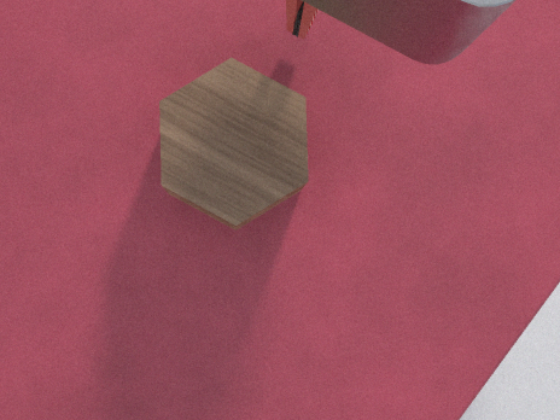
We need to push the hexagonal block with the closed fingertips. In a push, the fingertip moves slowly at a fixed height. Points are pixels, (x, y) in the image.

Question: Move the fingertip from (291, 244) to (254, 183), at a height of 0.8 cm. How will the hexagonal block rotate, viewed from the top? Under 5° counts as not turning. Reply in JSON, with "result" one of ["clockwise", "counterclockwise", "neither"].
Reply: {"result": "neither"}
